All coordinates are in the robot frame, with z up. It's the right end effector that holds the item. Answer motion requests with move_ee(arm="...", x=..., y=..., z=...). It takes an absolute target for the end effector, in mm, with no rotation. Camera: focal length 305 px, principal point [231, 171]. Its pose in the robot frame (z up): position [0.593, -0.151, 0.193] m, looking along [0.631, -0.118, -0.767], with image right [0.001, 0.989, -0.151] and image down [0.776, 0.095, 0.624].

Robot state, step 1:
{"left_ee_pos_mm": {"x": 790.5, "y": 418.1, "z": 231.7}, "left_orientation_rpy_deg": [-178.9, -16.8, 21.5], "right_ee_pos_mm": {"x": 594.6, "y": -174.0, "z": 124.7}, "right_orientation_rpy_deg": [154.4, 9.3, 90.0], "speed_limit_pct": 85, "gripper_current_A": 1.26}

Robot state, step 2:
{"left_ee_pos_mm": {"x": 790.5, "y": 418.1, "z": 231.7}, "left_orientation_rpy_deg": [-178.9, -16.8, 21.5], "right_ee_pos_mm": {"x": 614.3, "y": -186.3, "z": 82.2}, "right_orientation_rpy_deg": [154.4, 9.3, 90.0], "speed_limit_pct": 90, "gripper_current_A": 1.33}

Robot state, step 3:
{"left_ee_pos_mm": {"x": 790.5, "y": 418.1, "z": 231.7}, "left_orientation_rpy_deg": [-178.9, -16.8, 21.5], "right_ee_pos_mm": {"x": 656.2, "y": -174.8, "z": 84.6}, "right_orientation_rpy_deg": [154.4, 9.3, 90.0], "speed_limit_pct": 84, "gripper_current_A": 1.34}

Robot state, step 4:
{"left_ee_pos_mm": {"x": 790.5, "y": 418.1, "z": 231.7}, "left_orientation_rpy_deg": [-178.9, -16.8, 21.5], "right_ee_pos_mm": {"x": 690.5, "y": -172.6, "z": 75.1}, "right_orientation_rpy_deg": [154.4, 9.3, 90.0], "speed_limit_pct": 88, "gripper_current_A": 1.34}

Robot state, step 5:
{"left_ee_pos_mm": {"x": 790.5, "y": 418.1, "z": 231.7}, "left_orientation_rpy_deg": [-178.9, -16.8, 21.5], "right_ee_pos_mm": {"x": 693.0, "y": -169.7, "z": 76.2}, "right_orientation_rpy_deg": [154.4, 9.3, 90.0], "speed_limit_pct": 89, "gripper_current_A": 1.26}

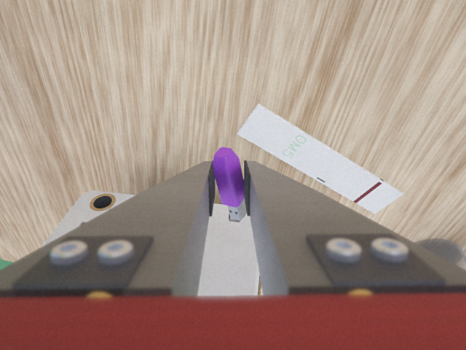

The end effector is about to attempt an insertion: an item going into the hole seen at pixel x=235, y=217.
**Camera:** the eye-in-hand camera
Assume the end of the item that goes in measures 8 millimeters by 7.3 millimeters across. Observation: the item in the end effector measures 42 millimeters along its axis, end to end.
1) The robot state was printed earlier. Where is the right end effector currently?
{"x": 693.0, "y": -169.7, "z": 76.2}
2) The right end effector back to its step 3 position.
move_ee(arm="right", x=656.2, y=-174.8, z=84.6)
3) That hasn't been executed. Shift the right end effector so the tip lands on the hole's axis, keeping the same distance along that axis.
move_ee(arm="right", x=693.0, y=-174.6, z=52.8)
